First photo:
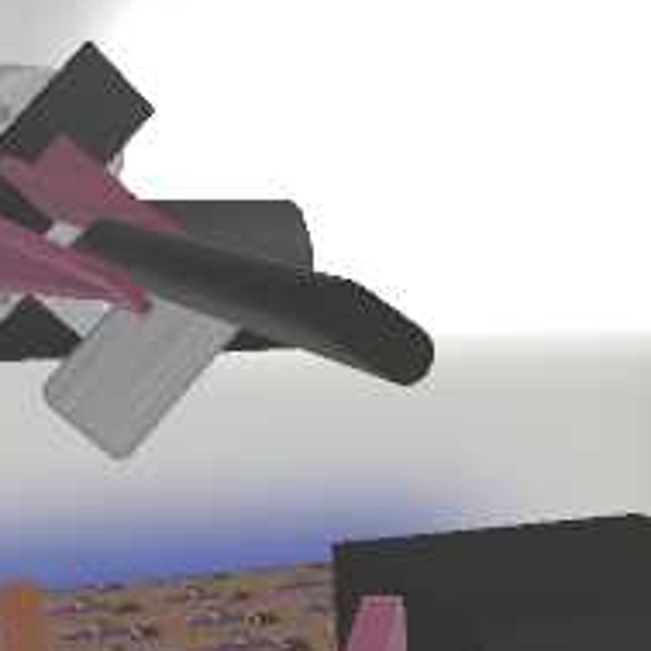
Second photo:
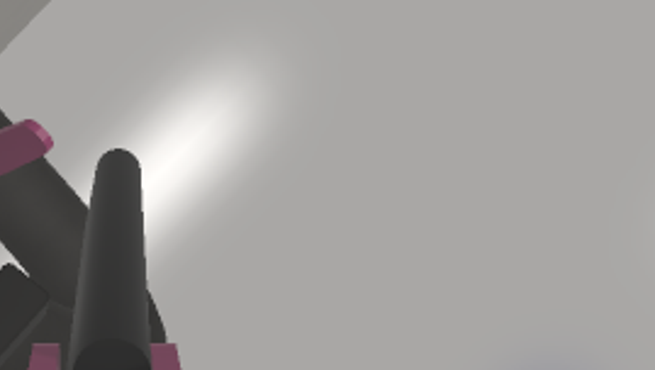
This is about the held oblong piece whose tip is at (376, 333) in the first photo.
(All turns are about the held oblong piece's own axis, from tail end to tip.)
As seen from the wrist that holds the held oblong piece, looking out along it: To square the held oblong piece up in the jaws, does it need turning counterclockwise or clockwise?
Counterclockwise
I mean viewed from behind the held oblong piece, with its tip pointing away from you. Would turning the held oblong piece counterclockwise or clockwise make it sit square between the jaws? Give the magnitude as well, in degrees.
11 deg counterclockwise
